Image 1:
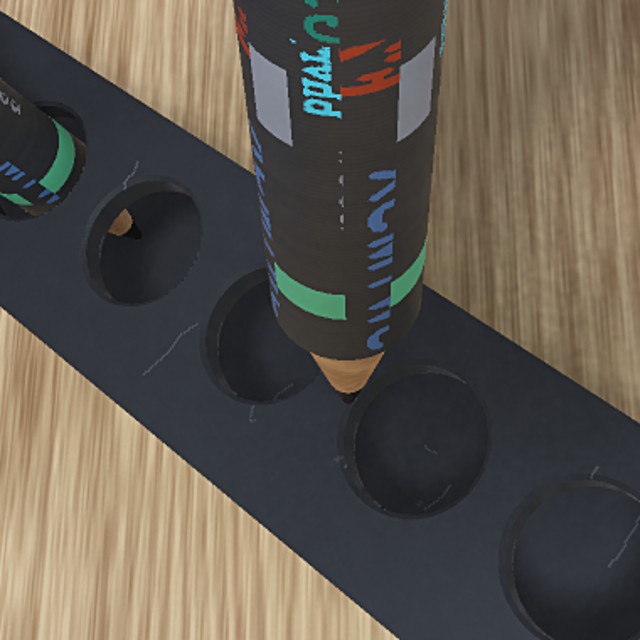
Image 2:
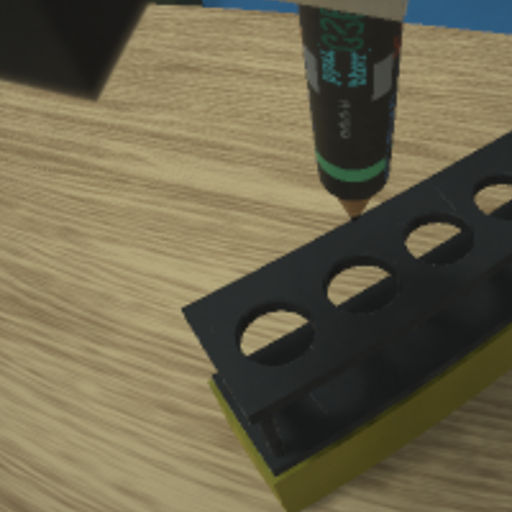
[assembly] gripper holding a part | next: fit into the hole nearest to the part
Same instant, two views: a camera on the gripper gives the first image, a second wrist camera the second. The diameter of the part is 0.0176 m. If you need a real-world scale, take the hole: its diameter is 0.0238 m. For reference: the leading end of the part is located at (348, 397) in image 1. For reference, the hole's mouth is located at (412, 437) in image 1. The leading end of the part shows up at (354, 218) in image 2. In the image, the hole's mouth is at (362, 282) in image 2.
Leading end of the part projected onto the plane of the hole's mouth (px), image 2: (359, 282)
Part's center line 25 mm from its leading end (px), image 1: (346, 316)
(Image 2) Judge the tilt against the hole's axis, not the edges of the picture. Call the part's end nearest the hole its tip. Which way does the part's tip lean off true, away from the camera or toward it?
Away
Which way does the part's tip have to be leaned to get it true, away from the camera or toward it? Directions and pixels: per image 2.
Toward
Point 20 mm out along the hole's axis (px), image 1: (370, 408)
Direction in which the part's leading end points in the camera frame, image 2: [0.04, 0.52, 0.86]
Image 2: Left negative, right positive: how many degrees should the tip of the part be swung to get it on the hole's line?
2°
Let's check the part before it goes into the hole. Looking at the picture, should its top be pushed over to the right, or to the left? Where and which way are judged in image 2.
Left
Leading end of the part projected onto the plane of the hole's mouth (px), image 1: (414, 442)
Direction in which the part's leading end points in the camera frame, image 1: [0.04, 0.52, 0.86]
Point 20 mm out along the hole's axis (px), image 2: (359, 241)
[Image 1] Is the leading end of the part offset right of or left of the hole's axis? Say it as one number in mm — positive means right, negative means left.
0
